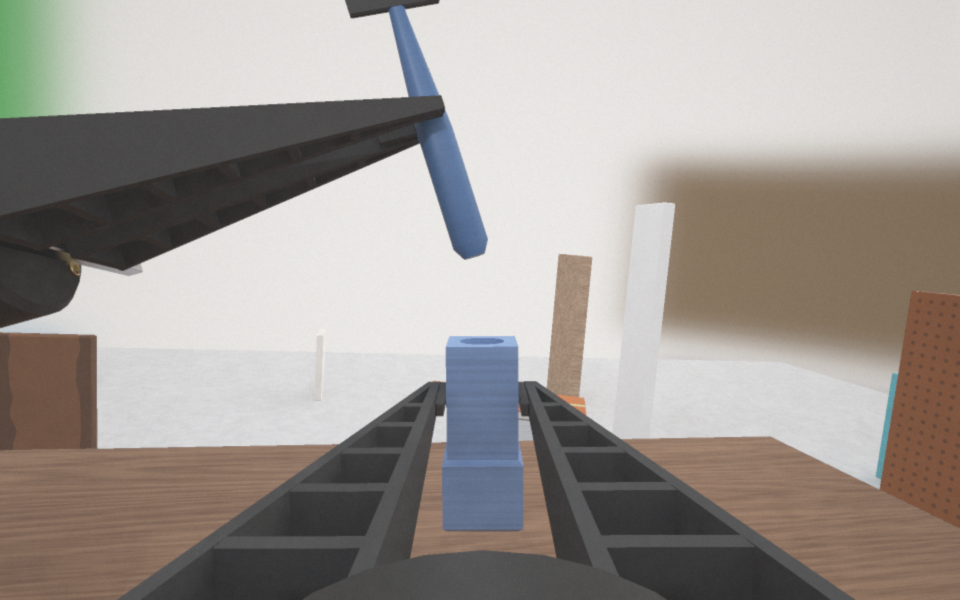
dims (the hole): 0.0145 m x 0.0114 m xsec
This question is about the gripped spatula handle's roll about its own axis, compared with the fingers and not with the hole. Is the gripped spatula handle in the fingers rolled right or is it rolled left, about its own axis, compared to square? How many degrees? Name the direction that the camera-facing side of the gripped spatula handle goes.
Right, 3 deg

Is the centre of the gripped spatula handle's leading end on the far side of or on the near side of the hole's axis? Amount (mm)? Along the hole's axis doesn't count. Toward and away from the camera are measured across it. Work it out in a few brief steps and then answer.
Leading end at [474, 256], hole at [482, 341]
Gap along the axis ≈ 27.3 mm
Pushed straight in, it lands at [475, 341]
Its miss has a component of 0.0 px to the far side
Scale that way ≈ 0.56 px/mm
Offset = 0.0 / 0.56 = 0.0 mm
Answer: 0.0 mm

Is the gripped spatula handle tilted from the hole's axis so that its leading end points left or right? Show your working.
Leading end at [474, 256]
50 mm back along its center line: [427, 109]
If it were straight, that would be at [473, 94]
The difference has a component of 46.8 px left
At about 3.17 px/mm, that's 46.8 / 3.17 = 14.8 mm
Its back end leans asin(14.8 / 50) = 17° that way, so its leading end points right
Answer: Right

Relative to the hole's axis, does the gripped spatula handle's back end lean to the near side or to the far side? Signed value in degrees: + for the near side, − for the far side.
-8

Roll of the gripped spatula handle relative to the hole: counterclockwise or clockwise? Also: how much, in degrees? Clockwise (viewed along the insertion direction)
Counterclockwise, 13 deg

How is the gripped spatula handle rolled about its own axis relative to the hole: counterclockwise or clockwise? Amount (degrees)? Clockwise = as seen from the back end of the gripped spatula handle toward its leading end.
Counterclockwise, 13 deg
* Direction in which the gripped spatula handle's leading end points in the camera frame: [0.30, 0.95, -0.03]
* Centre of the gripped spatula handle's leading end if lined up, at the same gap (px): [481, 256]
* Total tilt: 19 deg
